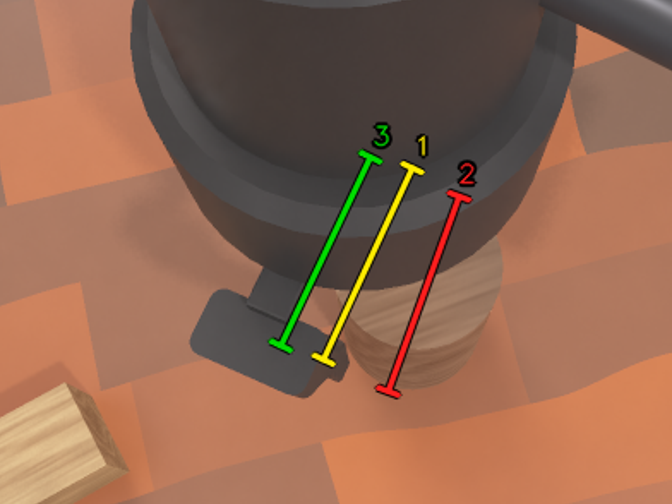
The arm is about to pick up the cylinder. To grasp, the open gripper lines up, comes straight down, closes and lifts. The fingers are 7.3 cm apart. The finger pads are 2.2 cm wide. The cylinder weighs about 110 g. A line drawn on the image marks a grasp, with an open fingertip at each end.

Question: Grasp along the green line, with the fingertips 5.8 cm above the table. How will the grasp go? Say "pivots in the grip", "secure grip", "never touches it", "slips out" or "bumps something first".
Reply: slips out
